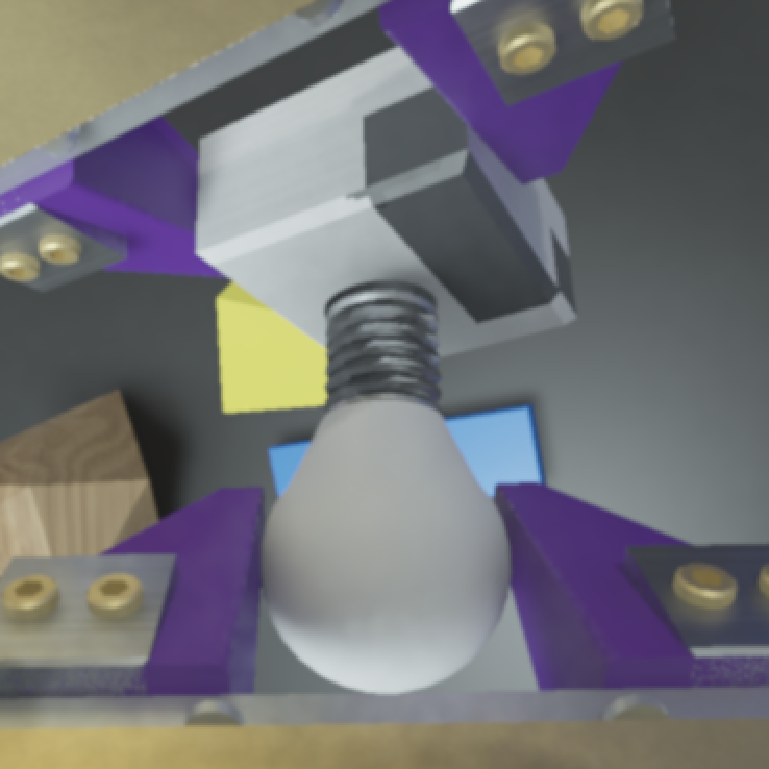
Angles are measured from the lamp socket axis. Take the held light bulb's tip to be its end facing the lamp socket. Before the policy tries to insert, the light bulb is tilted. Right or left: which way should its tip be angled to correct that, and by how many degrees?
Left, 2 degrees

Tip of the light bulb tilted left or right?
Right

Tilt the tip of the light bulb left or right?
Left

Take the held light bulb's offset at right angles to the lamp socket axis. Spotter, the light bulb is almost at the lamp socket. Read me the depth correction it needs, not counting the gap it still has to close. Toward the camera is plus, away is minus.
-8.4 mm

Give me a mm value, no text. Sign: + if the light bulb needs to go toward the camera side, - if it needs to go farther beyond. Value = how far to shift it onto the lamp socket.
-8.4

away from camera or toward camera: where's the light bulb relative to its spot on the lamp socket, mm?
toward camera, 8.4 mm
